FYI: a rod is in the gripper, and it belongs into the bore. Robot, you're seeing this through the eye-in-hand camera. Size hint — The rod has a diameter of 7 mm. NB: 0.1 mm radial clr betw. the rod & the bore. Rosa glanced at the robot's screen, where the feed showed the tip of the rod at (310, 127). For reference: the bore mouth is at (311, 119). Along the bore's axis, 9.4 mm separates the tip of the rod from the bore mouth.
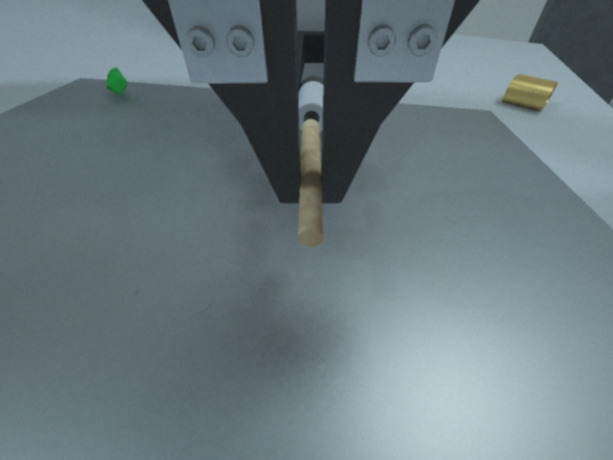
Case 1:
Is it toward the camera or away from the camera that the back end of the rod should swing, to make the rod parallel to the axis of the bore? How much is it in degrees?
away, 1°
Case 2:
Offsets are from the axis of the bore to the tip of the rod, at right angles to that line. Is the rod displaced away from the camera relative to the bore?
No
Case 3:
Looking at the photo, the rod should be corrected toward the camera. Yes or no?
No
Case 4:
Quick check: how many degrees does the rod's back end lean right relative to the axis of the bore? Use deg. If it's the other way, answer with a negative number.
2
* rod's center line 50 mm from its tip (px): (310, 211)
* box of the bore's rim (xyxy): [303, 111, 319, 126]
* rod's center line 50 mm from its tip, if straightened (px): (304, 213)
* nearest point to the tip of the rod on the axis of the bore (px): (310, 130)
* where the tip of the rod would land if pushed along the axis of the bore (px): (311, 115)
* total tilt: 2°
